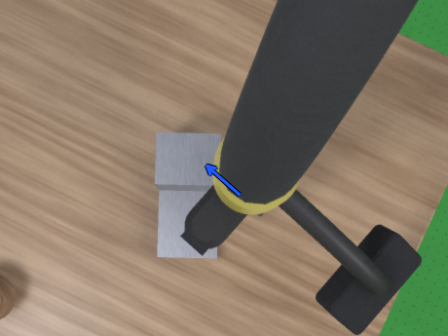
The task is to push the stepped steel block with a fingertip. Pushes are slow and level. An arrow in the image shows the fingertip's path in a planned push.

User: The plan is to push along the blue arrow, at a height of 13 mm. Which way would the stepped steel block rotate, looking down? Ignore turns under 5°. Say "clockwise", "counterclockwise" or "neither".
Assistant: counterclockwise
